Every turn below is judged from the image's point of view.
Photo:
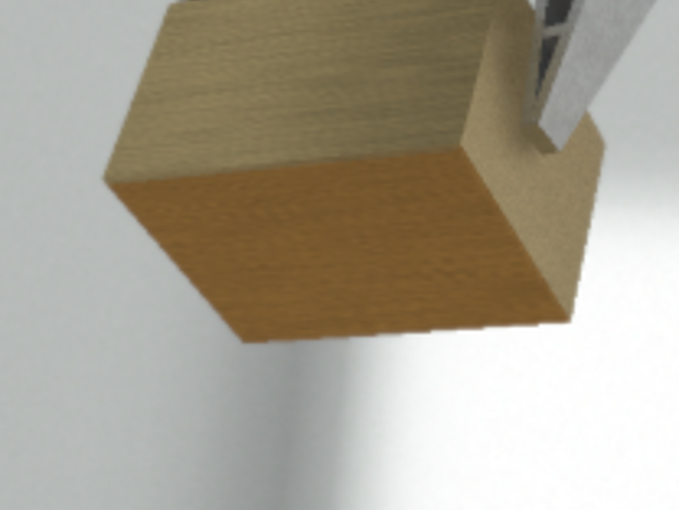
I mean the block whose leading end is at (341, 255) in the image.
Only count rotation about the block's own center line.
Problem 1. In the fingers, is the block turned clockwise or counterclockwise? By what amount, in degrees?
Clockwise, 8°
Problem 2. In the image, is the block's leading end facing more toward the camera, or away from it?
Toward
